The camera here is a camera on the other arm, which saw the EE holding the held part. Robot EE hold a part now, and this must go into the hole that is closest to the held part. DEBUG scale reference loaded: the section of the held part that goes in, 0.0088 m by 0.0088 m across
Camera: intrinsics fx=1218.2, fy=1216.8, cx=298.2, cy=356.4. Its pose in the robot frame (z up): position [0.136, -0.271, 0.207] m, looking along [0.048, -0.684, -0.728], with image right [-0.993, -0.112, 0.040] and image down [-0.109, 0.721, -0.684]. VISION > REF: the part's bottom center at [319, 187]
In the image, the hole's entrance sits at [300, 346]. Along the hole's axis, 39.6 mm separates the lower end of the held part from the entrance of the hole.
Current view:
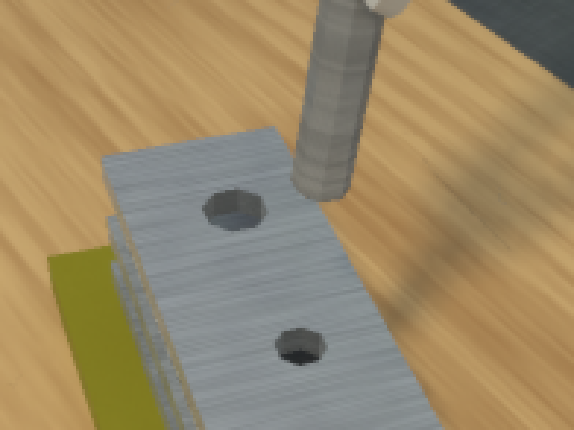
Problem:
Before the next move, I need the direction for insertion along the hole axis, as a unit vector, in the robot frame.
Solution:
[0.00, 0.00, -1.00]
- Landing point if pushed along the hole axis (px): [308, 359]
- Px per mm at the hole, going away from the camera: 3.9
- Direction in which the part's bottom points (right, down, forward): [-0.14, 0.74, 0.66]
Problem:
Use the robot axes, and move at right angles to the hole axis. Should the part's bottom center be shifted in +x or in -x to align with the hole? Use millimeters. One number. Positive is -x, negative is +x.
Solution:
-1.7
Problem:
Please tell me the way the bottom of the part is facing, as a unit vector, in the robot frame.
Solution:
[0.09, 0.10, -0.99]
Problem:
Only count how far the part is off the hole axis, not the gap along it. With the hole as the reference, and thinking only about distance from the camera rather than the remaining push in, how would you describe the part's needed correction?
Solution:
Further from the camera
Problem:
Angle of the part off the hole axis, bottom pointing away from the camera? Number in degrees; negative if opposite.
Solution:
-6
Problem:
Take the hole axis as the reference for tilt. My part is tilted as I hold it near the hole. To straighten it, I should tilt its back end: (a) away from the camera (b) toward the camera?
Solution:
b
